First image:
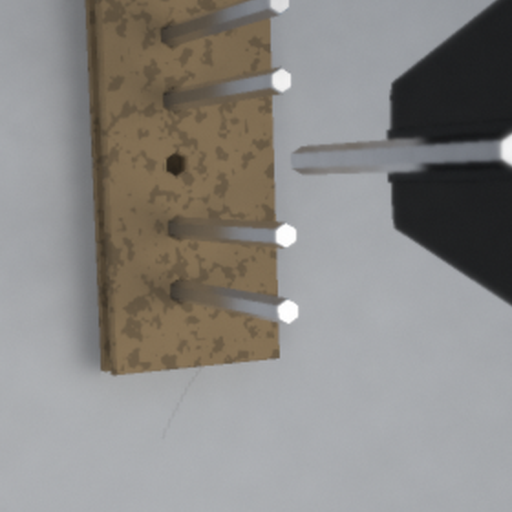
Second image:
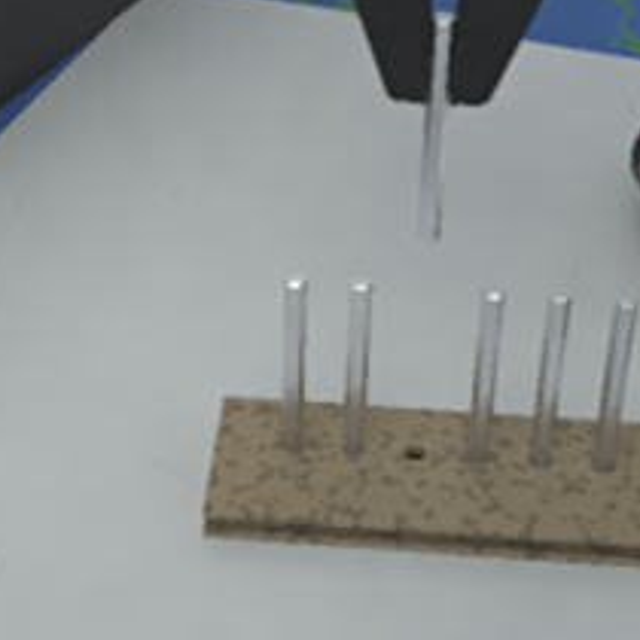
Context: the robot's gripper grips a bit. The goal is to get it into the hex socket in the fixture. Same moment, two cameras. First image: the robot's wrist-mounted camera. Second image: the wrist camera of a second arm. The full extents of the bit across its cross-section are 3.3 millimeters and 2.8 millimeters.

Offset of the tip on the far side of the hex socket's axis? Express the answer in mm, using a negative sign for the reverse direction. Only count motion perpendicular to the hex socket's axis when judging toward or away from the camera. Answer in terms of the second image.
1.9

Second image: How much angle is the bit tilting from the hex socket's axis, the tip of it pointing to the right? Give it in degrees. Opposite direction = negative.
0

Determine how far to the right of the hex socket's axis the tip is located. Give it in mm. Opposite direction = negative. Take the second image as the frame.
-0.4
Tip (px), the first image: (301, 160)
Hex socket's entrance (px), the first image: (177, 164)
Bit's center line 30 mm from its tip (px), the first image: (481, 151)
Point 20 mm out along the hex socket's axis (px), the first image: (243, 160)
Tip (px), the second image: (428, 237)
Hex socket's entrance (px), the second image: (415, 452)
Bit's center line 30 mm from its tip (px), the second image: (442, 44)
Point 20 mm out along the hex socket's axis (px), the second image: (423, 345)
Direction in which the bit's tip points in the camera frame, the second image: [-0.01, 0.83, 0.56]
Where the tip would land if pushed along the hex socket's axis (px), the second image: (413, 443)
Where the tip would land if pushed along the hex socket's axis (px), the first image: (165, 167)
